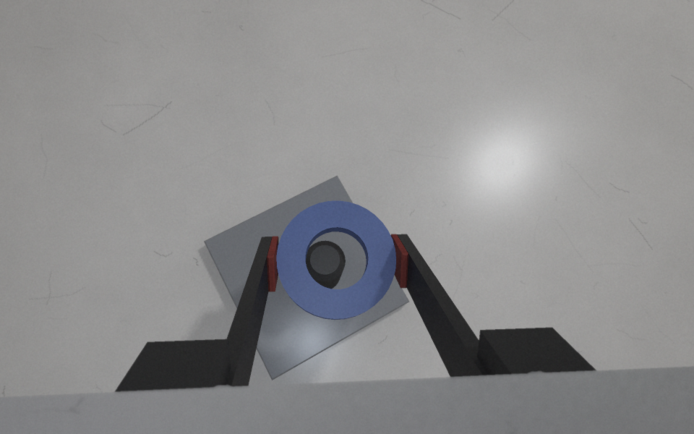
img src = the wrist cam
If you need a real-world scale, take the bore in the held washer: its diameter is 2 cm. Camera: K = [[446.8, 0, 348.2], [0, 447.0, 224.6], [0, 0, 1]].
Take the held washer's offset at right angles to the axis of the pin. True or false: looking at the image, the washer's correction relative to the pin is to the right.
False
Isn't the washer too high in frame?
No
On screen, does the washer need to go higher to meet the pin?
Yes
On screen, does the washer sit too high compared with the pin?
No
